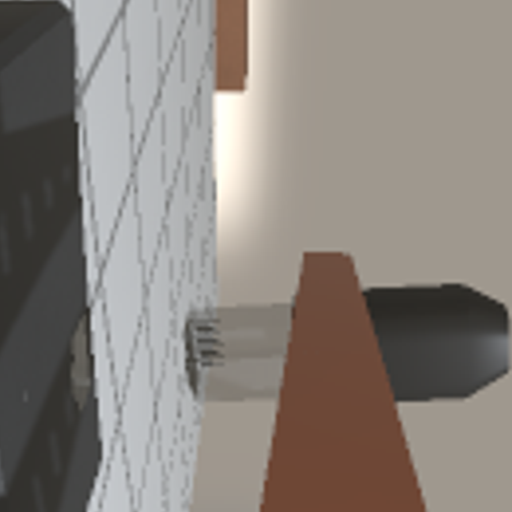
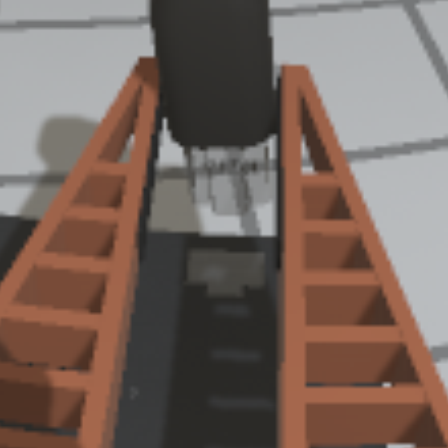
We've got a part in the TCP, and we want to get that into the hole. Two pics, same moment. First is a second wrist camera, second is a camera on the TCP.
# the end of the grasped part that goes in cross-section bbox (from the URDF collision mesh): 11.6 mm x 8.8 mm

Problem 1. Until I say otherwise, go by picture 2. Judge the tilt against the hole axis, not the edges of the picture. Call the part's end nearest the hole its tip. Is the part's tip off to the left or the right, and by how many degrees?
The right, 6.8°
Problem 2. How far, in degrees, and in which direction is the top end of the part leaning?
6.8° to the left
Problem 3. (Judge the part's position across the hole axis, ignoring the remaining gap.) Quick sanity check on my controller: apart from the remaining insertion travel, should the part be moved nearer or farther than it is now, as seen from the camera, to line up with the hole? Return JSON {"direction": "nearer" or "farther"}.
{"direction": "nearer"}
